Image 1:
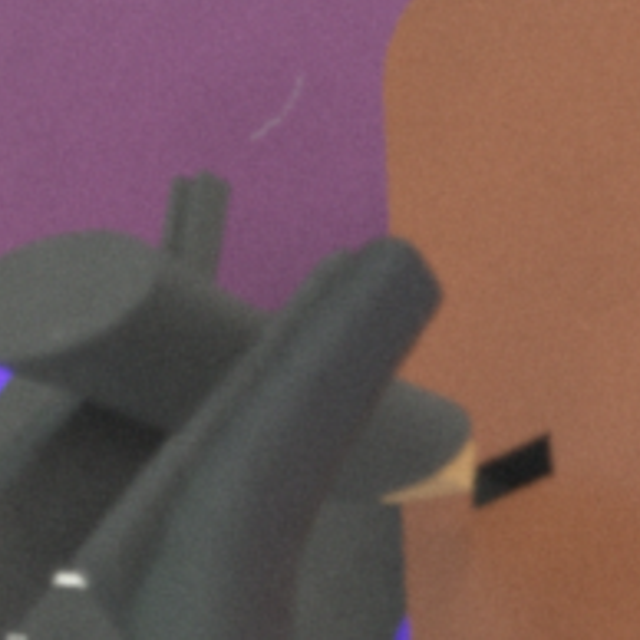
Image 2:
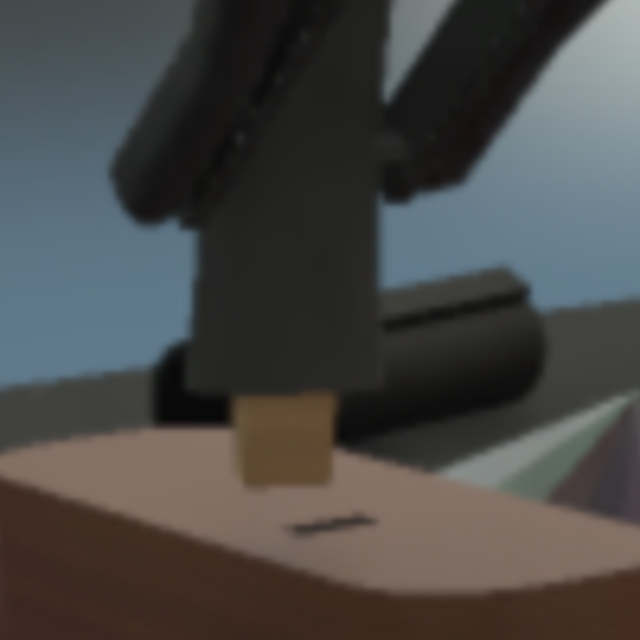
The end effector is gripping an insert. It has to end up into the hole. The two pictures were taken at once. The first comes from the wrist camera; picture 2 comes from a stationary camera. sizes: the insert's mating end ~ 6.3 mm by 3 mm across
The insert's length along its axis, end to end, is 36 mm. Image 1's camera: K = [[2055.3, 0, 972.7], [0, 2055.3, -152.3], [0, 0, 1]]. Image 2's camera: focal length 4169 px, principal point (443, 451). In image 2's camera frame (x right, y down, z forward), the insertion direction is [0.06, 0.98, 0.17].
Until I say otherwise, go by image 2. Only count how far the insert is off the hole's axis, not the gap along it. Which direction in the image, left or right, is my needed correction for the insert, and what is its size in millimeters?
Right, 3.1 mm
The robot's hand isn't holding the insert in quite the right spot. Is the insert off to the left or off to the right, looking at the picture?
It's off to the left.
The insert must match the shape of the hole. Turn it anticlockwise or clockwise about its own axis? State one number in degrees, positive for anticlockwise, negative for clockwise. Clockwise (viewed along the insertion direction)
13
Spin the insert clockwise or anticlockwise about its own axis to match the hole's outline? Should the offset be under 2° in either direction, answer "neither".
Anticlockwise
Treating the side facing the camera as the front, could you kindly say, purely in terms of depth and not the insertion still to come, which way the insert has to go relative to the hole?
Toward the back
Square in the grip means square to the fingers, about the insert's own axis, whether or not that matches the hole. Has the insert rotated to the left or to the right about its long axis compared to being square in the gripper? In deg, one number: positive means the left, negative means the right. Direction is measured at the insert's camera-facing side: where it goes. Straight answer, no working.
13
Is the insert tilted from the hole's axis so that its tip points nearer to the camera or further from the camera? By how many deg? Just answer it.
3° further
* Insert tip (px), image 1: (436, 475)
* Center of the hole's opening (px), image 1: (511, 471)
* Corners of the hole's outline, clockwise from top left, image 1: (469, 468), (550, 430), (554, 474), (472, 512)
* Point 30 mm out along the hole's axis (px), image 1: (198, 304)
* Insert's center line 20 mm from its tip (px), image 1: (244, 386)
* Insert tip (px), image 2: (282, 482)
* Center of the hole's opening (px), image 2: (330, 525)
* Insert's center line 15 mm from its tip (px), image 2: (287, 268)
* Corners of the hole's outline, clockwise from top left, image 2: (278, 529), (360, 515), (383, 521), (300, 535)
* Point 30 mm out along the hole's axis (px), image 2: (303, 94)
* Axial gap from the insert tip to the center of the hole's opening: 0.0035 m
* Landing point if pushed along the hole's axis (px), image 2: (285, 532)
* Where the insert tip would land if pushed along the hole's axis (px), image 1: (468, 491)
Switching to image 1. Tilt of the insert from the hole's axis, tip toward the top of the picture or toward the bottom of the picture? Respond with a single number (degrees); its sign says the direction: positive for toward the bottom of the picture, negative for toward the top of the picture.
-1
